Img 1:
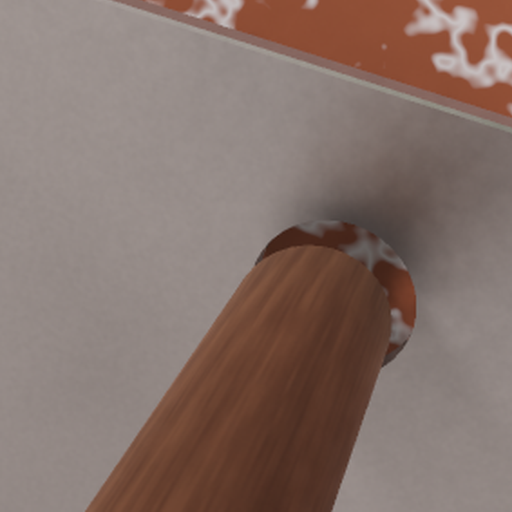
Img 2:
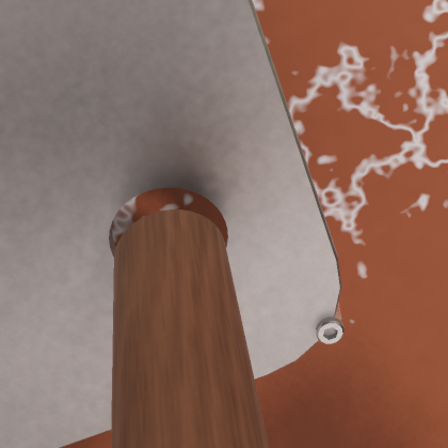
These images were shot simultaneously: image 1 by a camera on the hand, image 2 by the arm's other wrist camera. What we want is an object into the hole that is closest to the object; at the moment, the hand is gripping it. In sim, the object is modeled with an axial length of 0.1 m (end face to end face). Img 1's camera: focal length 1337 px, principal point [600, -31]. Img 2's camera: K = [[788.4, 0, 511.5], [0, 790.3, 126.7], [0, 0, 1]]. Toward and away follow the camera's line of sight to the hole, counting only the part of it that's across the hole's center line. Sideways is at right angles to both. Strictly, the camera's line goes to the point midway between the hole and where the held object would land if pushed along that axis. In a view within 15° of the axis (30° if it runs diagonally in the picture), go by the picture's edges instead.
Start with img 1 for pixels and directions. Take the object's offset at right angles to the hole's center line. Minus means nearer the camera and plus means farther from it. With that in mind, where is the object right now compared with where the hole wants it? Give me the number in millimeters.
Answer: -0.9 mm
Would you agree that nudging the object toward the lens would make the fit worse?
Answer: Yes
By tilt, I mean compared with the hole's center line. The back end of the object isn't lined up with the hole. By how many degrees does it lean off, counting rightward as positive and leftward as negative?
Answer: +3°
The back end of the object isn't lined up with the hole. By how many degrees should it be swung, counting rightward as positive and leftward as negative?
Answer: -3°
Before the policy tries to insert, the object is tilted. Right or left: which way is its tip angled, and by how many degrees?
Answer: Left, 3 degrees
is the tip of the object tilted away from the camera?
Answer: yes
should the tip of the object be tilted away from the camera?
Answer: no
